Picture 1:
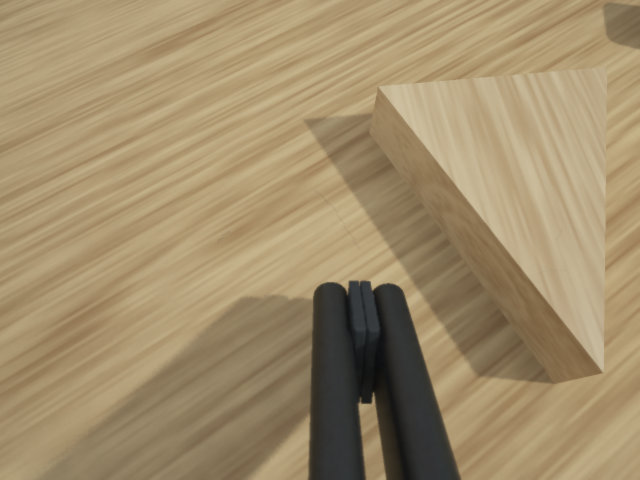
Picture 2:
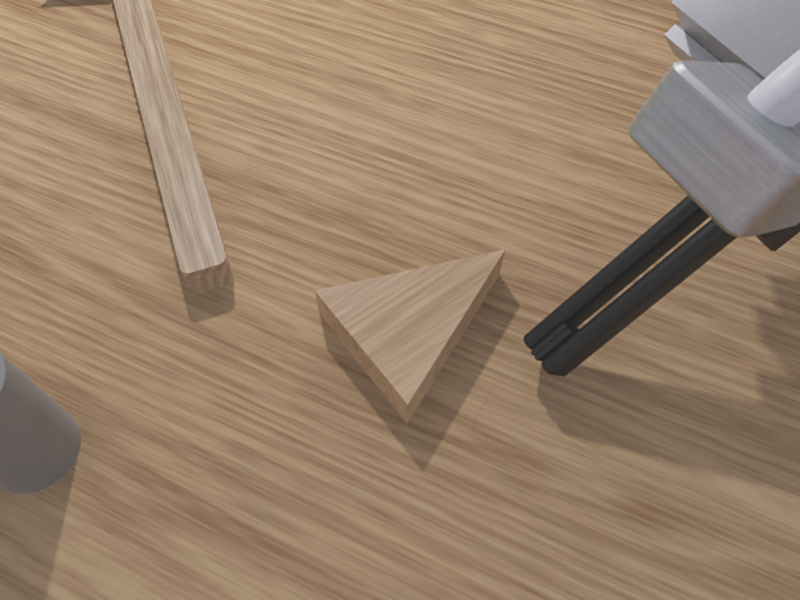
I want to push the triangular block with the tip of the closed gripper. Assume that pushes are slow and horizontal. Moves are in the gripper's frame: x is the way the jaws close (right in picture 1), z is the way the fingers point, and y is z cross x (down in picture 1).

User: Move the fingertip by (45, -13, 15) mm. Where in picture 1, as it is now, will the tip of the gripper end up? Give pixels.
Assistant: (535, 241)

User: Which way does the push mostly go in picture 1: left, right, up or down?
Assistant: right

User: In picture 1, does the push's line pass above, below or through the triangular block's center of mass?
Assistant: Below it

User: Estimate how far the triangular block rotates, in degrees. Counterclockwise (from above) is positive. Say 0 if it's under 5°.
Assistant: 30
